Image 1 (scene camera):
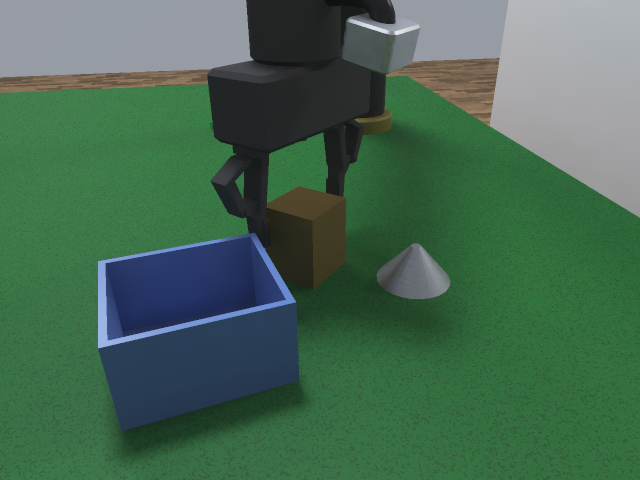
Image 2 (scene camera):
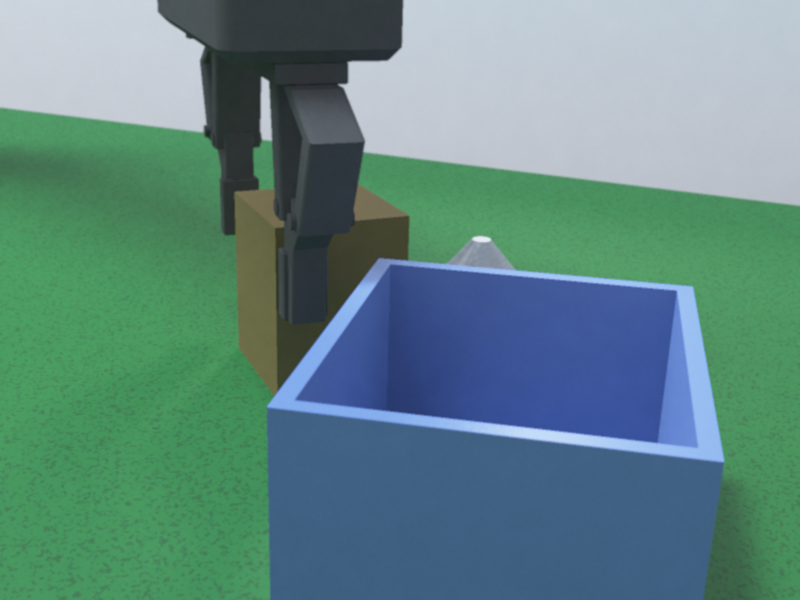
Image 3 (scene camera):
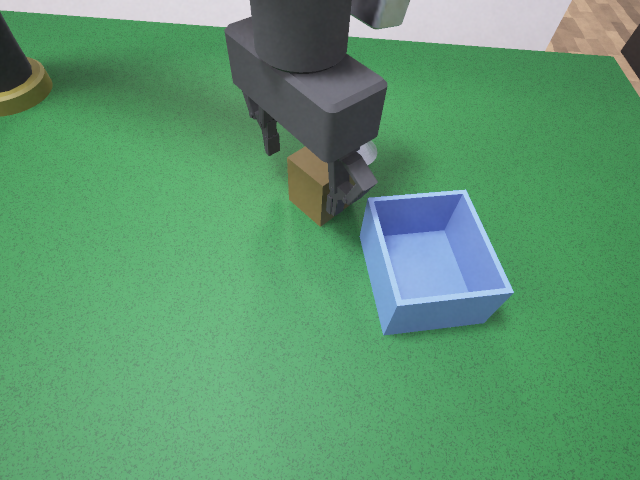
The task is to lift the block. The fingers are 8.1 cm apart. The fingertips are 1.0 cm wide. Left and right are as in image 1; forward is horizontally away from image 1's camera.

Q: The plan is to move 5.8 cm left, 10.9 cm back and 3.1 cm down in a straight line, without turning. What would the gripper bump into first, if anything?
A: The tray
